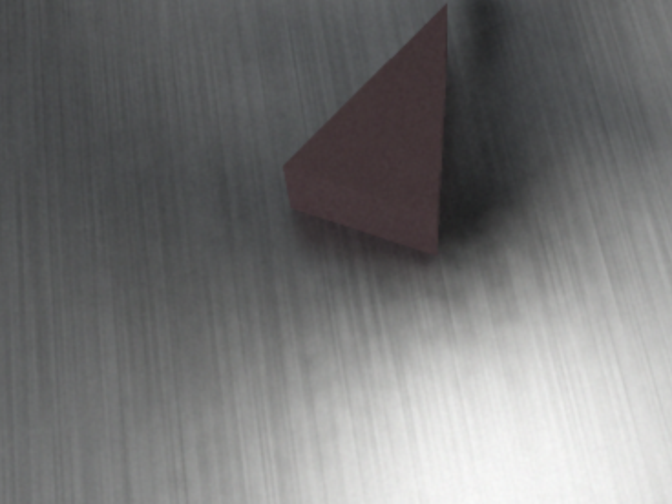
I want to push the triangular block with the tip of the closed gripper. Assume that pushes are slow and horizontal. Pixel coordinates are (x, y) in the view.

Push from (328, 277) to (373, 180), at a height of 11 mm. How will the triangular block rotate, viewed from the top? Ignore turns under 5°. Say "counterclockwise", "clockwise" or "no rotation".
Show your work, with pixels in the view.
In the view, it goes mostly up.
The center of mass is at (391, 146). Projected to the push's height, it's at (391, 139).
The push's line passes through the center of mass.
Pushing up, through the center of mass, slides it with almost no turn.
Answer: no rotation
